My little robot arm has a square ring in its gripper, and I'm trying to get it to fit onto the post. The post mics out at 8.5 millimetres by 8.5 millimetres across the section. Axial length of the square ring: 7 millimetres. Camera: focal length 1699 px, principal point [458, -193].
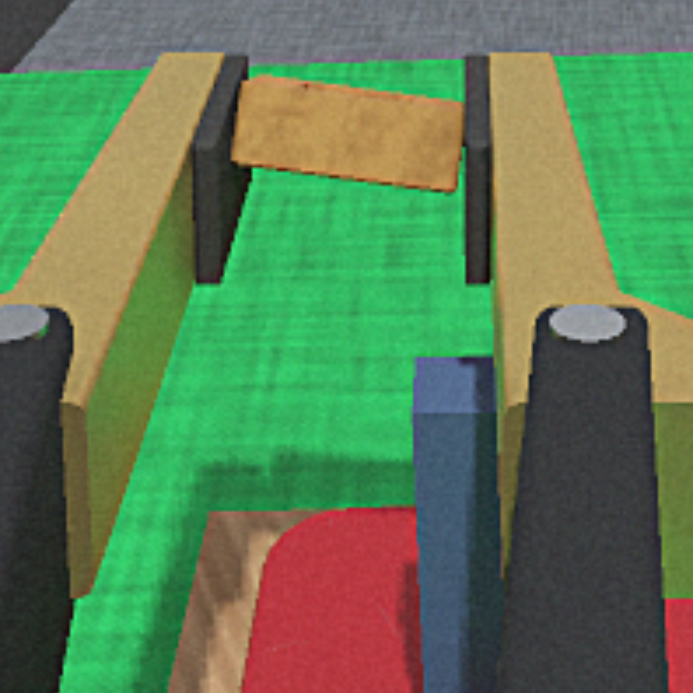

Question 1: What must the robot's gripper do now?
Swing the square ring's top 11° left and 21° closer to the camera, pivoting on its leading end. Shift the square ring 9.3 mm right and 10.8 mm closer to the camera. Then slide it straight on.
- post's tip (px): [462, 383]
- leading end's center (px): [347, 169]
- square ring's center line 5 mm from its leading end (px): [355, 113]
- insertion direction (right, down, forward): [0.03, 0.97, 0.25]
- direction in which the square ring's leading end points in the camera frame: [-0.13, 0.98, -0.12]
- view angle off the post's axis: 57°
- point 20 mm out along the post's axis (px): [454, 172]
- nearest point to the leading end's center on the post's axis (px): [456, 221]
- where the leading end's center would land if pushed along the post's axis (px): [355, 322]
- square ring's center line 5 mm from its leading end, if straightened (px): [344, 118]
